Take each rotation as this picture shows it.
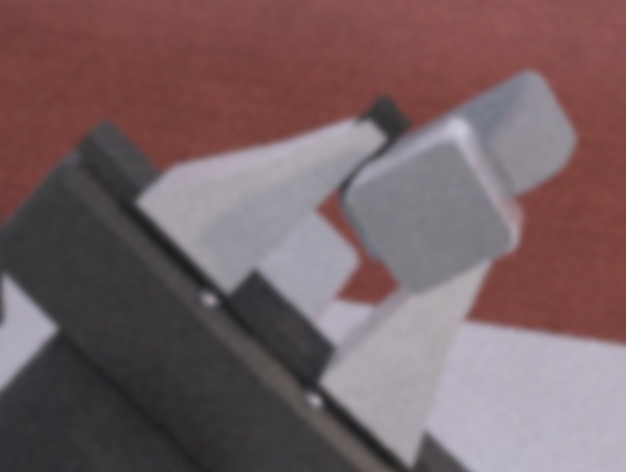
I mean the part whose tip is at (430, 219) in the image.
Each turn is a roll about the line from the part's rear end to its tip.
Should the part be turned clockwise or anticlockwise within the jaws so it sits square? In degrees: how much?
14 degrees anticlockwise
